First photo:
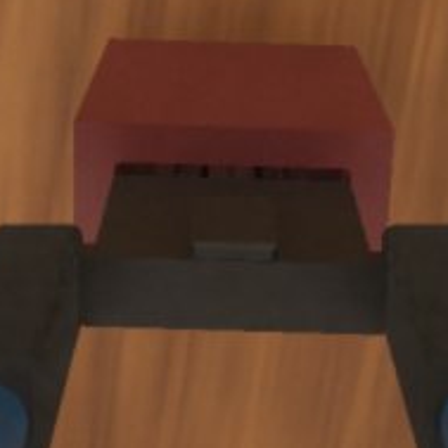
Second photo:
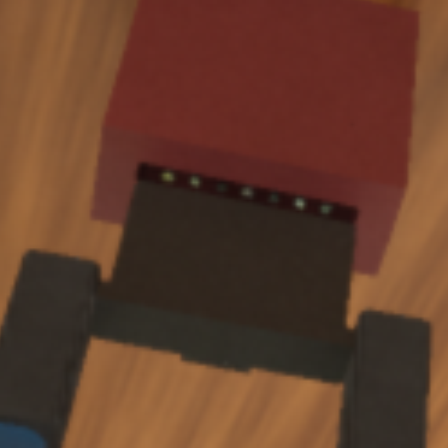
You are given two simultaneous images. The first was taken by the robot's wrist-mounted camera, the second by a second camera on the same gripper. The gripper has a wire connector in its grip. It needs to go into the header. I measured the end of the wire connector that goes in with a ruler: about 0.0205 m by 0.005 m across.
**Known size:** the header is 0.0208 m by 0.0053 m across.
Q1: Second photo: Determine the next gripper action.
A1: It's lined up and straight, so slide it straight in.
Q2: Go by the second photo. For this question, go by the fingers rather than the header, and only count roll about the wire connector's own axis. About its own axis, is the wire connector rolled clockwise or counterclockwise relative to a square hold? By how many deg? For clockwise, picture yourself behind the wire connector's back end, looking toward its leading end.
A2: clockwise, 2°
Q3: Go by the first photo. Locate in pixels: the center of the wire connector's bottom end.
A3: [231, 204]
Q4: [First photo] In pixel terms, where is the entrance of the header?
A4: [231, 193]
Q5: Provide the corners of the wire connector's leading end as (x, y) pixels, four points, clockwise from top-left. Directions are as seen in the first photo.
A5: [112, 173], [351, 180], [348, 234], [112, 227]
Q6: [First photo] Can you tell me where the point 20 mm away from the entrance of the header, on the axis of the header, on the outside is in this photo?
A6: [233, 320]
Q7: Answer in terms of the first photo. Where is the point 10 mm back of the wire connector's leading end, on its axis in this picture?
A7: [231, 262]
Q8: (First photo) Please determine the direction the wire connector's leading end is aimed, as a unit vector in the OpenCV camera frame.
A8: [0.00, -0.21, 0.98]
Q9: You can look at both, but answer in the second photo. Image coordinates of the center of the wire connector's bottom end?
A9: [243, 218]
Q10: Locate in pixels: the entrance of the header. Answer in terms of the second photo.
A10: [245, 204]
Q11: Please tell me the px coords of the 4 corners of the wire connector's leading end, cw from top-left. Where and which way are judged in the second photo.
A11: [135, 176], [358, 222], [346, 258], [130, 214]
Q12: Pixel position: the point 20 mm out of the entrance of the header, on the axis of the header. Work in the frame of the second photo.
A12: [215, 372]
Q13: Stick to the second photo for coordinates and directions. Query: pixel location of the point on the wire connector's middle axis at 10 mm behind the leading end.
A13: [229, 299]
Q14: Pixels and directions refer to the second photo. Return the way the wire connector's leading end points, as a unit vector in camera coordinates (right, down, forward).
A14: [0.05, -0.72, 0.69]
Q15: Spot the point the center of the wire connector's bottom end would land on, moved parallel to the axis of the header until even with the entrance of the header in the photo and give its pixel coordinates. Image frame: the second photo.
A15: [246, 203]
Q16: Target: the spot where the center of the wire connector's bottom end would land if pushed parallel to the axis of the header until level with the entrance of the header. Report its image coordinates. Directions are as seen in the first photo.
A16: [231, 194]
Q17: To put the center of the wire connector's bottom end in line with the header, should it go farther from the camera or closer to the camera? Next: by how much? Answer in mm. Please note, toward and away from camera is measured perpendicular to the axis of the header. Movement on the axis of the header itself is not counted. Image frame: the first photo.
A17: closer, 0.1 mm
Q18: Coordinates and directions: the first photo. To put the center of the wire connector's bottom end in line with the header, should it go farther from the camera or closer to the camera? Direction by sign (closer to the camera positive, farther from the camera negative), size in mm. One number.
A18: 0.1
